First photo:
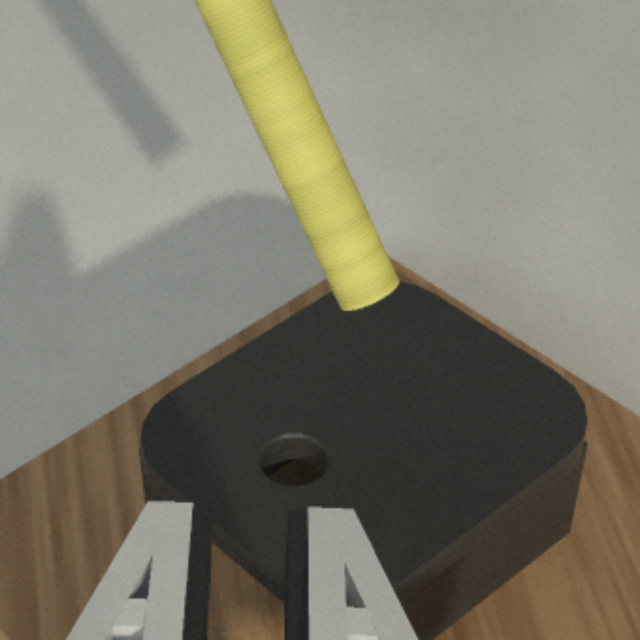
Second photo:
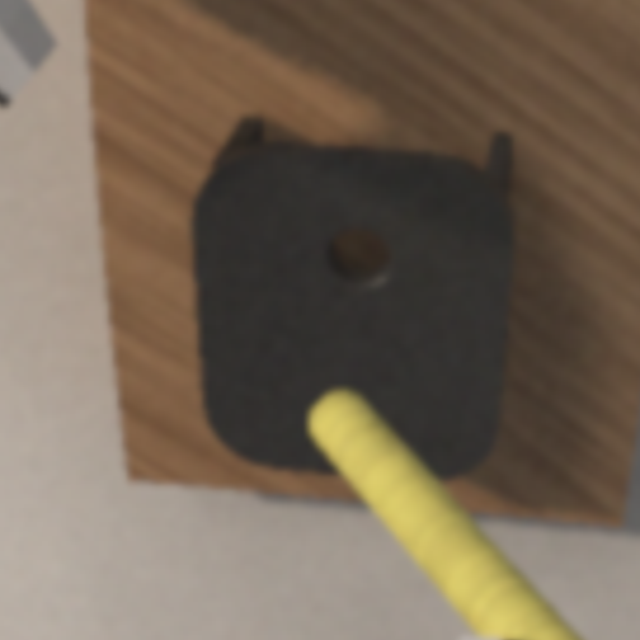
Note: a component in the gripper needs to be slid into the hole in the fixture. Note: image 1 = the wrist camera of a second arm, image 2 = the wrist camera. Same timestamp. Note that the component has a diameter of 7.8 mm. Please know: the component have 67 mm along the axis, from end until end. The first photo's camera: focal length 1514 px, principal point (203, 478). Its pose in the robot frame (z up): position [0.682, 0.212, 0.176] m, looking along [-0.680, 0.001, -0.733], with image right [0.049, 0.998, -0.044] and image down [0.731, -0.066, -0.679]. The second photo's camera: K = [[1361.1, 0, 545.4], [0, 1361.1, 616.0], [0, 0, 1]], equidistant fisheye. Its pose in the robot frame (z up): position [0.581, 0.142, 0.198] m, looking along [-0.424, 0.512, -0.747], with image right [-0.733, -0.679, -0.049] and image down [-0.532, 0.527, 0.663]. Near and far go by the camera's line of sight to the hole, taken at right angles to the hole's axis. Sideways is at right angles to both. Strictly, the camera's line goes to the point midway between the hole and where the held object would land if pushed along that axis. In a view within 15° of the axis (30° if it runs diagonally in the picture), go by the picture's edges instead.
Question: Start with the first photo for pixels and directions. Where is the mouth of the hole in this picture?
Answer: (293, 459)
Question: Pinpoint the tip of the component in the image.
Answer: (369, 293)
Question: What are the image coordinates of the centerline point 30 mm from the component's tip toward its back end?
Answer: (263, 67)
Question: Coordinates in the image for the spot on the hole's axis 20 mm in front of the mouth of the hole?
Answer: (293, 342)
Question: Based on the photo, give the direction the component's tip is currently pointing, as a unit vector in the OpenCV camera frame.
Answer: [0.44, 0.82, 0.36]
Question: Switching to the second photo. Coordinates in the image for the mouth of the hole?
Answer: (359, 258)
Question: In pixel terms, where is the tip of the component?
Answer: (338, 419)
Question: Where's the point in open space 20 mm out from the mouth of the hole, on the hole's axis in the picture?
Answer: (332, 331)
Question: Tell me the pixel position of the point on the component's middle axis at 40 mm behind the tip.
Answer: (487, 589)
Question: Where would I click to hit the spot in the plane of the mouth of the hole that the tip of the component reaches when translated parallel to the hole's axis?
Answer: (362, 342)
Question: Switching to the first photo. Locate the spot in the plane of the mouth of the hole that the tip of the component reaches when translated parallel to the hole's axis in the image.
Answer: (364, 406)
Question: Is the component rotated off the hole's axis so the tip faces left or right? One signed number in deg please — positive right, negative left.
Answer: 25.6
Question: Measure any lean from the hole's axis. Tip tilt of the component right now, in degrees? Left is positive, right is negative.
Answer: -25.6°
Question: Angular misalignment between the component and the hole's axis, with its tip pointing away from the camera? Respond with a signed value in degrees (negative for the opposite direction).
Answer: -21.6
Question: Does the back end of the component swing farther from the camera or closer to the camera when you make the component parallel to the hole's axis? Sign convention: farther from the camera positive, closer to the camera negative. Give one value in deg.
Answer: -21.6
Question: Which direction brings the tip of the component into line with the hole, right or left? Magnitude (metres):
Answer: Left, 0.0089 m
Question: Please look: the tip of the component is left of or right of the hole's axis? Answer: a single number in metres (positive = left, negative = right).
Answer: -0.0089
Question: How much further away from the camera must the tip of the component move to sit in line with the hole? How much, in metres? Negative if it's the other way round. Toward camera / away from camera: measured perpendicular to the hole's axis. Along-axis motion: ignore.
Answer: -0.0097
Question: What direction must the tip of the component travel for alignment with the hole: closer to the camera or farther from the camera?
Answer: Closer
